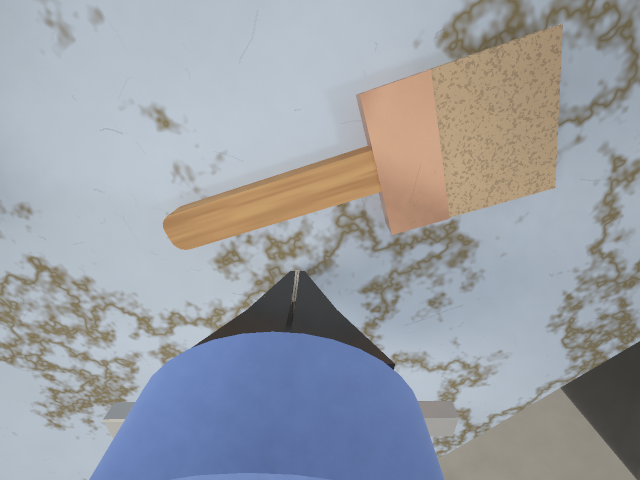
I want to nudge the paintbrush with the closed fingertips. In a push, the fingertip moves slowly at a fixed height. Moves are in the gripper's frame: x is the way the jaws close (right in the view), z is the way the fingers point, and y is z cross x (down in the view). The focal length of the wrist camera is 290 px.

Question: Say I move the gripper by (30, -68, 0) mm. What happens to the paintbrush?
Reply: It slides, and turns clockwise by about 20° (seen from above).

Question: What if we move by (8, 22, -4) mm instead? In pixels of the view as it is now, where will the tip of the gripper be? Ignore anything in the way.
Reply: (313, 321)

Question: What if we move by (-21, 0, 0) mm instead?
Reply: (258, 283)

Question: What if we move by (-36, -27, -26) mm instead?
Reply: (201, 264)

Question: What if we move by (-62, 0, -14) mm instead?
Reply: (167, 300)

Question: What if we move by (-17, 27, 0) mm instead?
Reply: (269, 323)

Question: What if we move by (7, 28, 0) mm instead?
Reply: (311, 324)
